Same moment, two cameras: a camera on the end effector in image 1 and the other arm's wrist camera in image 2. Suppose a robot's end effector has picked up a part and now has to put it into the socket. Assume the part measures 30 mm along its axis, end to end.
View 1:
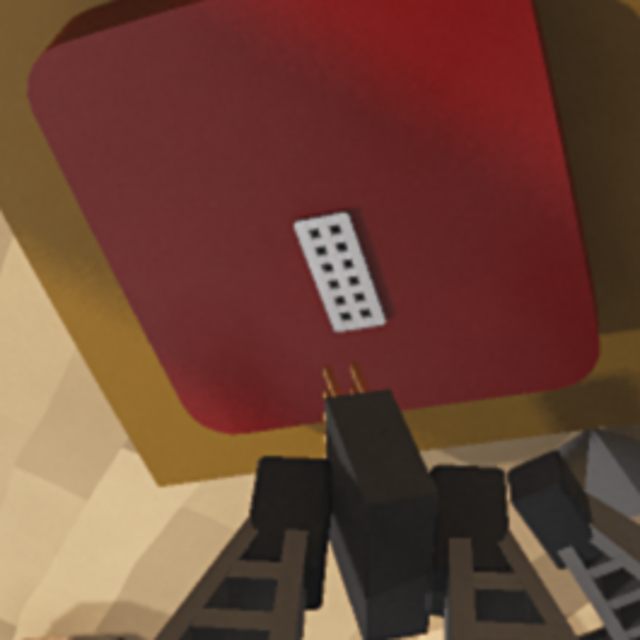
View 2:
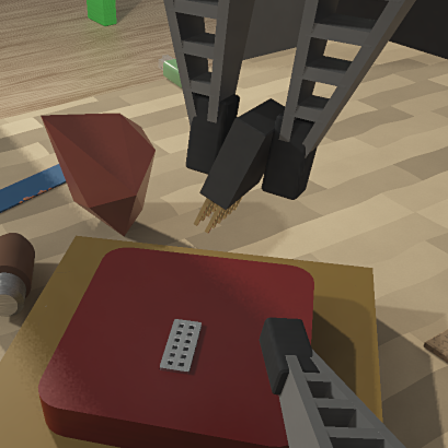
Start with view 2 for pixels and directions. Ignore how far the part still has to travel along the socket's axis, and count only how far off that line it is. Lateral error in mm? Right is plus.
8.3 mm

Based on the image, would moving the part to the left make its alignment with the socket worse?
No

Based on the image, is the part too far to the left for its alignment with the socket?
No

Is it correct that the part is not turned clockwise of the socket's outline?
No

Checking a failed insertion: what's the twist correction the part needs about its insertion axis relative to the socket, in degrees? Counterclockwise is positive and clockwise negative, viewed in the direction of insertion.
17.7°

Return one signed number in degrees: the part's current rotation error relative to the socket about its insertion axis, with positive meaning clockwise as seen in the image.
17.7

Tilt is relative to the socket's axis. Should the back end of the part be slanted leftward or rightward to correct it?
It should be slanted leftward.

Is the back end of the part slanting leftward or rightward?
It slants rightward.

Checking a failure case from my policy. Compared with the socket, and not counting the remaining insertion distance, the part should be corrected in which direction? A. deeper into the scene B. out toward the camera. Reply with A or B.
B

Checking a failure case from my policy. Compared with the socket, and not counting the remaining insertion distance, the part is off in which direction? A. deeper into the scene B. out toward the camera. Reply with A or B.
A

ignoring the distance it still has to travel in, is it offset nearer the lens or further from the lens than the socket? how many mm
further from the lens, 5.0 mm

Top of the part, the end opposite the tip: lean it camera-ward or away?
Away
